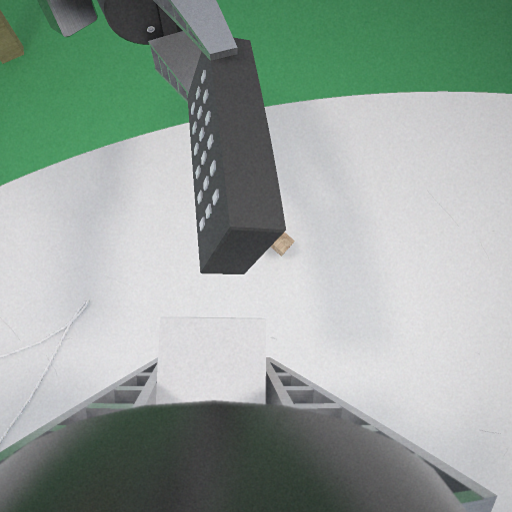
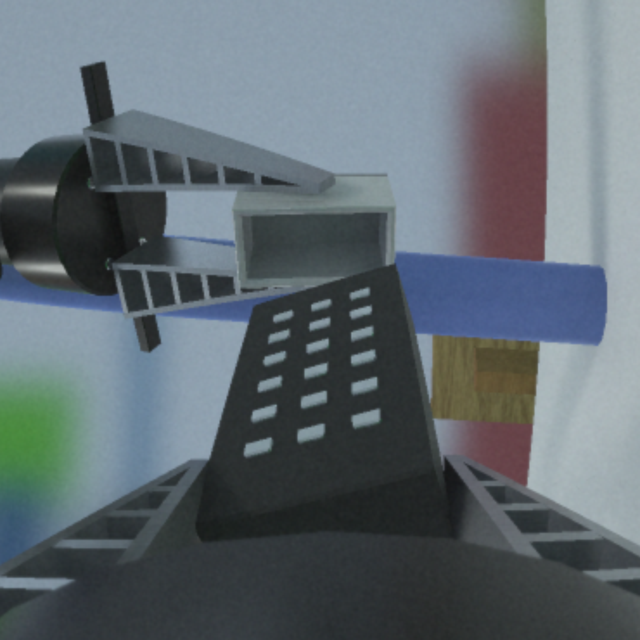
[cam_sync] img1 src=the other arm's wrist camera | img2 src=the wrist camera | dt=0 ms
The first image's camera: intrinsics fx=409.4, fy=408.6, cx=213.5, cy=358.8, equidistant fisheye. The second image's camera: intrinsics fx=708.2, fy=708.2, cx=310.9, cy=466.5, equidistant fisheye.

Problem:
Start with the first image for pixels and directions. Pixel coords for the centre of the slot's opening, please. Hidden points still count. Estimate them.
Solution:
(217, 337)
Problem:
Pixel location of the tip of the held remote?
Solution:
(238, 255)
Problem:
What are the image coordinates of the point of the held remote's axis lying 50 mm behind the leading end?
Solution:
(225, 142)
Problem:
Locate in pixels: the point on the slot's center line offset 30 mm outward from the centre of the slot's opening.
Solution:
(219, 250)
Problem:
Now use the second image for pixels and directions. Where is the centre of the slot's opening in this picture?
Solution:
(315, 247)
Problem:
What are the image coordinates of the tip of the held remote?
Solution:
(334, 312)
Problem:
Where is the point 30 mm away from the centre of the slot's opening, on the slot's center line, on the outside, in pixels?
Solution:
(315, 291)
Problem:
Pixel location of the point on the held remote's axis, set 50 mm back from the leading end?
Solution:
(330, 401)
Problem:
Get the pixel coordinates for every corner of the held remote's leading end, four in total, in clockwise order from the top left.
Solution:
(257, 306), (393, 265), (410, 319), (278, 357)
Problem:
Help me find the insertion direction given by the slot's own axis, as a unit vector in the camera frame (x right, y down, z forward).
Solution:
[0.01, -0.66, 0.75]
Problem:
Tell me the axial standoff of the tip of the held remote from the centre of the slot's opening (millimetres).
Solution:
30.6 mm
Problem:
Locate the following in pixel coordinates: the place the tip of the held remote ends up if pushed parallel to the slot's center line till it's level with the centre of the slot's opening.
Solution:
(331, 266)
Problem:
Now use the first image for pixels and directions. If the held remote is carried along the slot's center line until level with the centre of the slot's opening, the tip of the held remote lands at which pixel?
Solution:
(237, 340)
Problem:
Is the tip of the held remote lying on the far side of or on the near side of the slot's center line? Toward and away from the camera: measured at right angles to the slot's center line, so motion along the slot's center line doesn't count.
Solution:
Far side
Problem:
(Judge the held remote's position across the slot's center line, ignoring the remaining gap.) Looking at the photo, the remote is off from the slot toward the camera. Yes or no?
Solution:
No
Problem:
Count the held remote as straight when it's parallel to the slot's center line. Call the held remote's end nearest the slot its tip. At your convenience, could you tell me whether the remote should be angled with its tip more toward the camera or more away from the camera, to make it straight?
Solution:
Toward
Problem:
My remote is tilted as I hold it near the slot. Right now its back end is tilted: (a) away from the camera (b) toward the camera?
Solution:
b
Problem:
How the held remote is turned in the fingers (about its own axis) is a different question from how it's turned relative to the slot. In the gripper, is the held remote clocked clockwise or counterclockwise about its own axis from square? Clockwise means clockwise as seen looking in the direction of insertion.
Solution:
Counterclockwise
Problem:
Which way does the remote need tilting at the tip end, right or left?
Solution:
Left
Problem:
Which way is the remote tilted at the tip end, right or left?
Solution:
Right
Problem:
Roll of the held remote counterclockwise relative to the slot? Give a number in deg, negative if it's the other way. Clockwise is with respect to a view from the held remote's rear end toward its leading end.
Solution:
17.4
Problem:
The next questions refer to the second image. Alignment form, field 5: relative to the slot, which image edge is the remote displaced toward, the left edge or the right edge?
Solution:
Right edge
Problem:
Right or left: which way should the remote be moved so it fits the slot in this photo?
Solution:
left
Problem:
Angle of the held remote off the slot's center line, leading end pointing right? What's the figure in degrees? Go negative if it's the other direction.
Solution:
1.9
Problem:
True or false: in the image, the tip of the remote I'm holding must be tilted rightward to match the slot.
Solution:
False
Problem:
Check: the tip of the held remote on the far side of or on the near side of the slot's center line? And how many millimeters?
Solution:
Far side, 6.5 mm
